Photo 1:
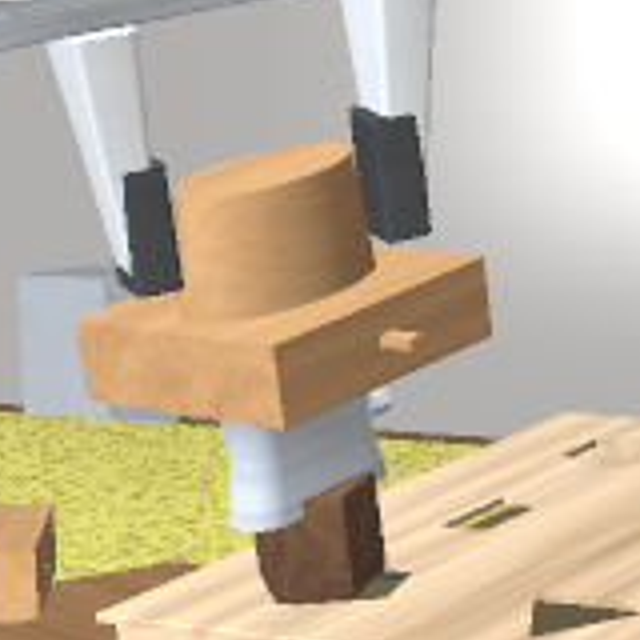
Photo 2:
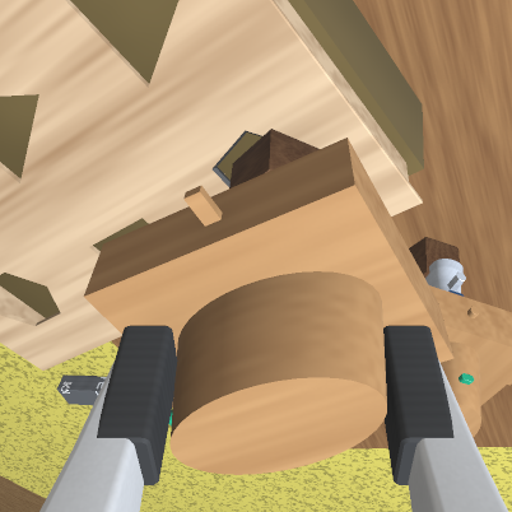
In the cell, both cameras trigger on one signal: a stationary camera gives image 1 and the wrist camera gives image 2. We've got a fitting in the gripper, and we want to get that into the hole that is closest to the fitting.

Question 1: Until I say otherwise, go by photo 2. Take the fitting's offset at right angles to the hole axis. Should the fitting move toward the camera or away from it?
away
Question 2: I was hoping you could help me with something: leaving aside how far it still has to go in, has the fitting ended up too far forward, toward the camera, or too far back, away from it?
forward
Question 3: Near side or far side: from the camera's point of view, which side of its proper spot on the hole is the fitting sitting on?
Near side
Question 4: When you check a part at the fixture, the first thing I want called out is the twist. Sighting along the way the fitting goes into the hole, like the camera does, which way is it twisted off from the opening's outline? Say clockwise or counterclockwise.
clockwise
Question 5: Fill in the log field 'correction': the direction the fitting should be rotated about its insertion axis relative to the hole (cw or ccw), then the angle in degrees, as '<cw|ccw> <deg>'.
ccw 8
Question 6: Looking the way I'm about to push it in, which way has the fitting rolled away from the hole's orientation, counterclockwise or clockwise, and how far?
Clockwise, 8°.
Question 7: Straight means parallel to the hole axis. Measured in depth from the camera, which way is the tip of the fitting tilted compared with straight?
Away from the camera
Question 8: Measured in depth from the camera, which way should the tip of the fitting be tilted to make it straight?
Toward the camera
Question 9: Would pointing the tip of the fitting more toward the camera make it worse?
No
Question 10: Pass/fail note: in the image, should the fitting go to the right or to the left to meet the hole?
To the left
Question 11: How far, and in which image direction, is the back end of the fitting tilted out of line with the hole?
4° to the right
